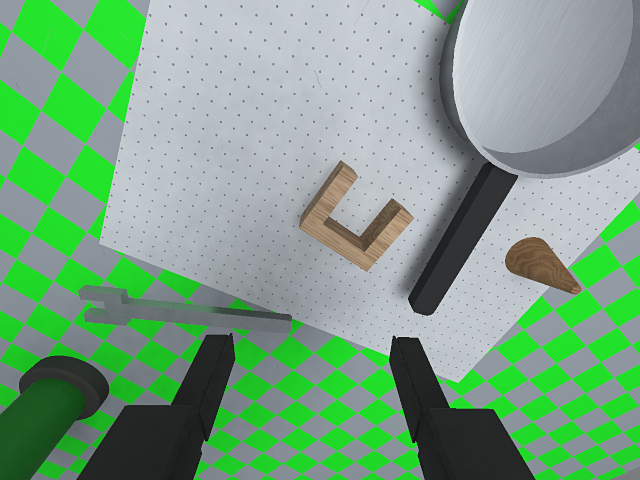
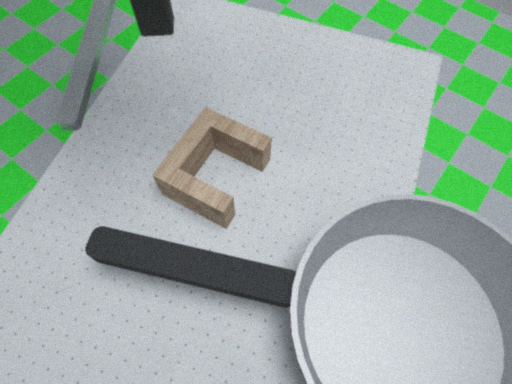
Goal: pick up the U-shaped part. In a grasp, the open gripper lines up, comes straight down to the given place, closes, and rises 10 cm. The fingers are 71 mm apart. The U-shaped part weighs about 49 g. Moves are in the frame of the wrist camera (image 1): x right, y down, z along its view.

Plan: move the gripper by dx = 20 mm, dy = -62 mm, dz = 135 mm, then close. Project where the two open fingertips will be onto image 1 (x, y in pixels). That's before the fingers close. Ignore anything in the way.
[299, 224] and [376, 226]

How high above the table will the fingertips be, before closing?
11 mm

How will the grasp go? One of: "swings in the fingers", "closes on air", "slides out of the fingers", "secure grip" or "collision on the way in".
collision on the way in

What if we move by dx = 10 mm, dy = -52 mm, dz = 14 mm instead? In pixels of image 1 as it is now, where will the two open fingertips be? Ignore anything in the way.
[262, 231] and [403, 233]

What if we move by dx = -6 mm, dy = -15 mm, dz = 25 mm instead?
[237, 300] and [368, 302]

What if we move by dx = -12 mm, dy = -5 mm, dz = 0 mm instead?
[207, 334] and [364, 336]

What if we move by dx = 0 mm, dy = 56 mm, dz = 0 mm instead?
[234, 470] and [390, 471]

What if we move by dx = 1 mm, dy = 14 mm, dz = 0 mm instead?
[237, 377] and [393, 379]

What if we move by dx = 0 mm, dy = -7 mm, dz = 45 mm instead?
[256, 307] and [372, 309]

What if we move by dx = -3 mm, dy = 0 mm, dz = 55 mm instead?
[254, 314] and [364, 316]

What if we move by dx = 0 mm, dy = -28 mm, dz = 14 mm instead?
[241, 279] and [383, 281]
